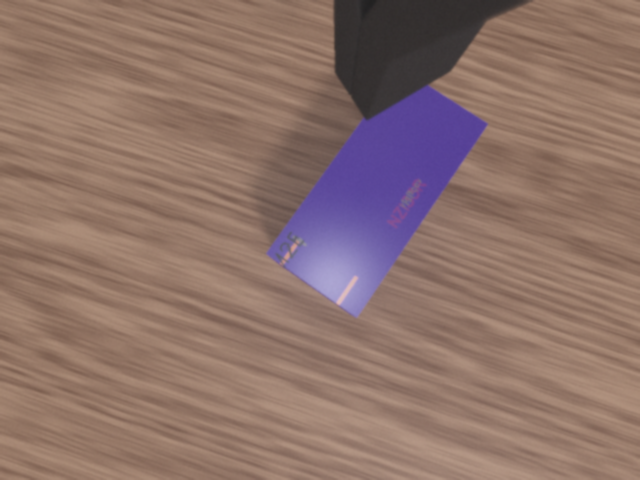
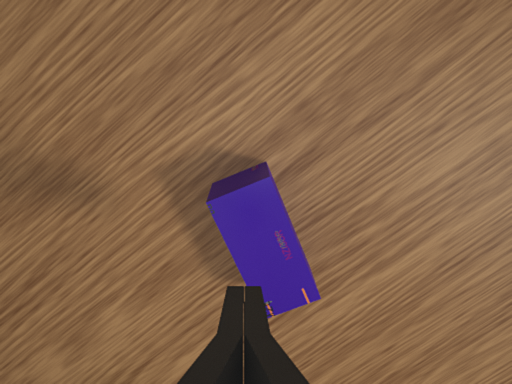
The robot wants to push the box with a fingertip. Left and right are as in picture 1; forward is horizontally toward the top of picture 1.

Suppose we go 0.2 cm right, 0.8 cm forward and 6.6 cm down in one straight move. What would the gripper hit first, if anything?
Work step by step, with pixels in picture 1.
Path of the gripper's tip: (392, 71) to (371, 141)
Height above the table: 9.5 cm to 2.9 cm
After 5.7 cm, a finger hits the box at (400, 120).
Answer: The box
